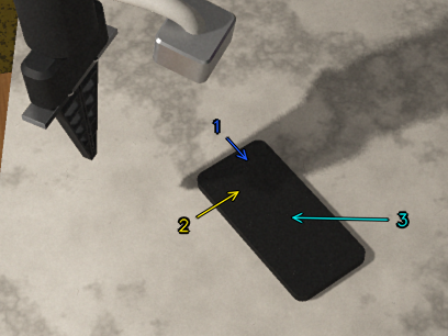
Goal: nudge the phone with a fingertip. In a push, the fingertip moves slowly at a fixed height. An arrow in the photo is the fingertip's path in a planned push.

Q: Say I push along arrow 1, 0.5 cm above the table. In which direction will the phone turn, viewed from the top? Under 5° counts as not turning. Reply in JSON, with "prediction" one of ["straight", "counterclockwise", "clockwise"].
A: {"prediction": "straight"}
